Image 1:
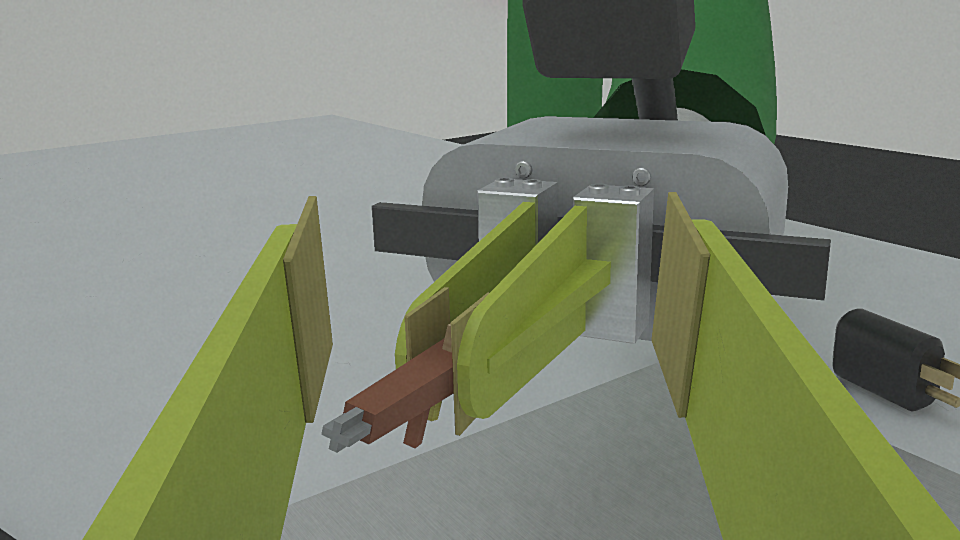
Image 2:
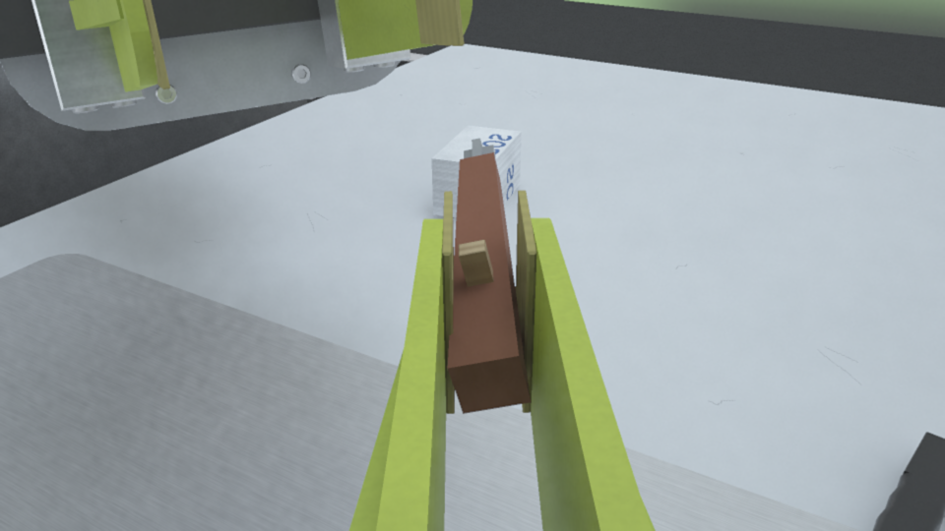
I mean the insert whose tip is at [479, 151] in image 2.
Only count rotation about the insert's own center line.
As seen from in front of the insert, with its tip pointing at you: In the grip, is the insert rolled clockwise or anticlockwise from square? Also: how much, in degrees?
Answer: 13° clockwise

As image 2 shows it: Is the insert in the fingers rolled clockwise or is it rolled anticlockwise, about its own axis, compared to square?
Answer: Anticlockwise

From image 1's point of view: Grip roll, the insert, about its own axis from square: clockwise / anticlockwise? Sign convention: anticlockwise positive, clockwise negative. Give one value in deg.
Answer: -13

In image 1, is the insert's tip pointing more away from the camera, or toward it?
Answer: Toward
